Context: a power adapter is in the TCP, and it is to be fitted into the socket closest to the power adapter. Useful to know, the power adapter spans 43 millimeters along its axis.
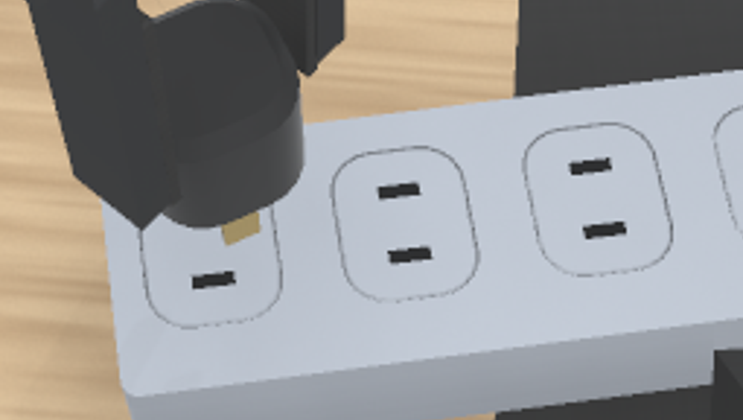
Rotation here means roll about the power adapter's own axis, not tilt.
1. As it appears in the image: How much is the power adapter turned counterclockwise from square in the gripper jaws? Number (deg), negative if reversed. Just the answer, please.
-23.5
